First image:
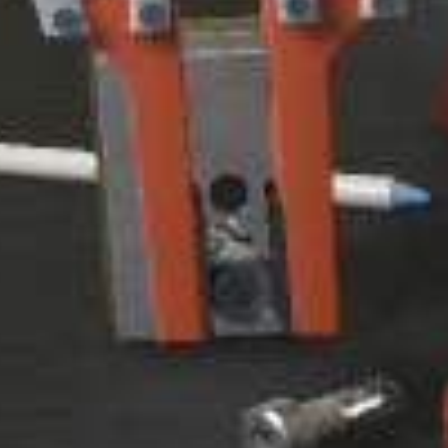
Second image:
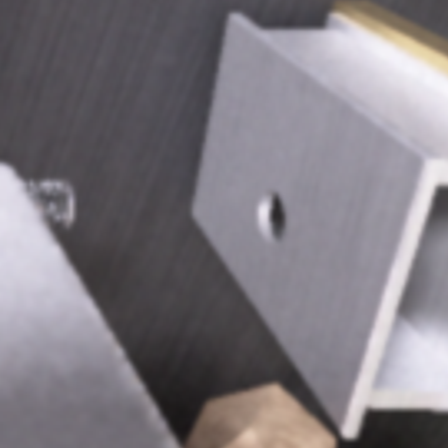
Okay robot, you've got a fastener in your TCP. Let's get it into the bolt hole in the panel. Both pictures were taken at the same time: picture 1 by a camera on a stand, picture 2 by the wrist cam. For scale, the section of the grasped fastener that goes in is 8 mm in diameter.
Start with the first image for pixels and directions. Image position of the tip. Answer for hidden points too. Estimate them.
[229, 240]

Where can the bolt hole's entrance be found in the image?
[229, 194]

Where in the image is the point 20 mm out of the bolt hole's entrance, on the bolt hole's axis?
[235, 223]

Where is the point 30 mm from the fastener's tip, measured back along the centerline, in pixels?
[242, 288]

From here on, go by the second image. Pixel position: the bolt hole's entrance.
[271, 218]

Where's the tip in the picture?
[67, 204]

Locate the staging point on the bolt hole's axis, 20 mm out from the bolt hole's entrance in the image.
[139, 215]

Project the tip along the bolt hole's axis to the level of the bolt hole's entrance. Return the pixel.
[273, 208]

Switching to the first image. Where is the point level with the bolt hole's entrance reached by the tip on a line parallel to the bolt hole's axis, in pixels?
[220, 195]

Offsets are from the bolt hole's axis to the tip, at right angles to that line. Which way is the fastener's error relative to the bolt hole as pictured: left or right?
Left

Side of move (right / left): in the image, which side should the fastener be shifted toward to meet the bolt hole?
Right
